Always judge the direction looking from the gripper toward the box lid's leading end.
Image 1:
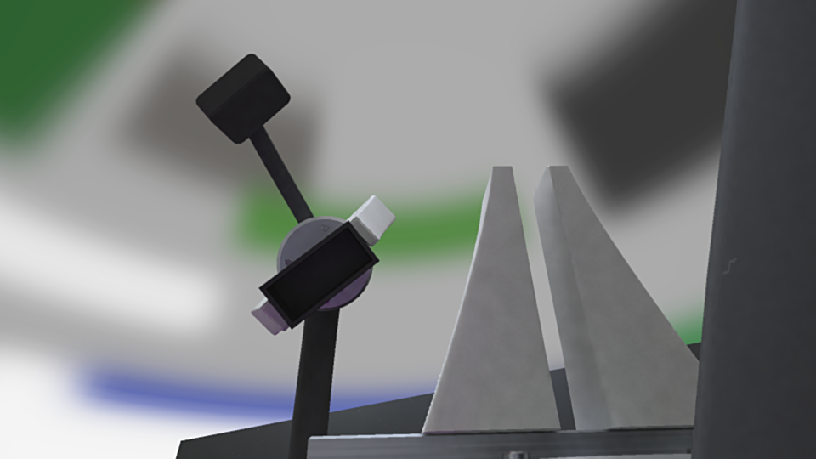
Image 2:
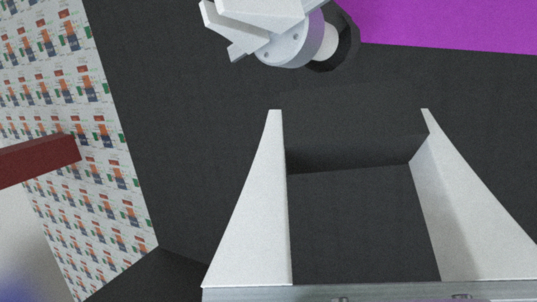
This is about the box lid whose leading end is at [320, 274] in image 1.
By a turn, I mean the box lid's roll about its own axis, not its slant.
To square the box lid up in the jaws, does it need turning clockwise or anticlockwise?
clockwise
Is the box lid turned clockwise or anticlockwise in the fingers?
anticlockwise
